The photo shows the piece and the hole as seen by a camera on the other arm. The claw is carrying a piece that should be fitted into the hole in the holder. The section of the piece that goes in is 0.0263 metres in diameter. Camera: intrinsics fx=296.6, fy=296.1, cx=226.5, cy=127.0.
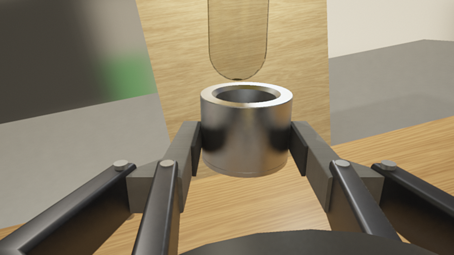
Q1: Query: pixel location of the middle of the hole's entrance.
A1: [246, 92]
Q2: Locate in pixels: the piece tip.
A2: [237, 79]
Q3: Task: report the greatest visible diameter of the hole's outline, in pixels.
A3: 61
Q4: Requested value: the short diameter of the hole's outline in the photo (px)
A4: 16
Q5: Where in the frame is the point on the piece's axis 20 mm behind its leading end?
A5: [237, 35]
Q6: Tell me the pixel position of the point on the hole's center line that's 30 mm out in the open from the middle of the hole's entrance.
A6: [247, 25]
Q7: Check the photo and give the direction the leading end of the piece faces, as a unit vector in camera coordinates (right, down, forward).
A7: [0.00, 0.93, 0.38]
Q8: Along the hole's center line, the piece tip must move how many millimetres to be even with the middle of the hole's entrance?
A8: 6 mm
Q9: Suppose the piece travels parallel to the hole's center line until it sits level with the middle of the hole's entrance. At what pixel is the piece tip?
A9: [237, 91]
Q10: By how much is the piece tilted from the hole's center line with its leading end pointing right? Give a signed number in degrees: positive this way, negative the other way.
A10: 0
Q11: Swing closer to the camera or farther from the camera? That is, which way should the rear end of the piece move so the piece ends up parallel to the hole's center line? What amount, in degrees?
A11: 0 degrees
